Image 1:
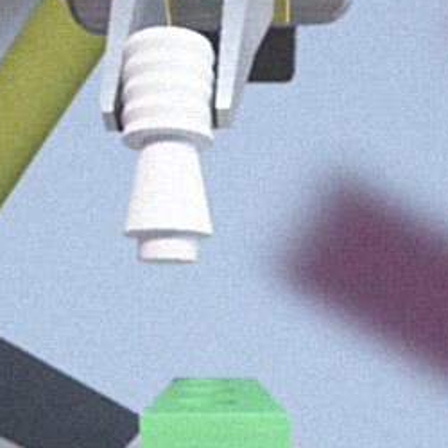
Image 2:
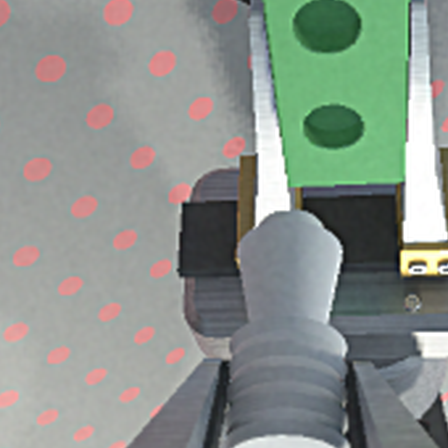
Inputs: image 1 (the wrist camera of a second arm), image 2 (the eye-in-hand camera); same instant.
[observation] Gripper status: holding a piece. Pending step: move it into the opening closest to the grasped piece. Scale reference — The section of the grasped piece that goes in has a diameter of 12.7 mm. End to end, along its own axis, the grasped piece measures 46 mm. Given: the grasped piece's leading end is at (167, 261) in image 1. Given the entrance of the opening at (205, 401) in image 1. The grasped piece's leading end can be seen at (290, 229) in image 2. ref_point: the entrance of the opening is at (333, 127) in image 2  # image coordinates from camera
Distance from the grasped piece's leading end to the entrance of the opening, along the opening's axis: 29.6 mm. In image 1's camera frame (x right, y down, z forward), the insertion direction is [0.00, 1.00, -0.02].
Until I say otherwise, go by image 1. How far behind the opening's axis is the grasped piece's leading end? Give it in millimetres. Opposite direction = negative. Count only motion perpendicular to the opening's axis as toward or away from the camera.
3.6

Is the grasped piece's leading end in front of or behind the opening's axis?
behind

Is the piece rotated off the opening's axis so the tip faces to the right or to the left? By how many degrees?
0°
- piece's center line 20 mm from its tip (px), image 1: (167, 168)
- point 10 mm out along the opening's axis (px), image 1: (205, 353)
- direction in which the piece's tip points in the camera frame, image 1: [0.00, 1.00, -0.02]
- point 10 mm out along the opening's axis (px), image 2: (333, 162)
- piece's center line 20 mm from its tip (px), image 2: (288, 320)
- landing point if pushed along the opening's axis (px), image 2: (292, 118)
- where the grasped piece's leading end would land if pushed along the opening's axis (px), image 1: (167, 400)
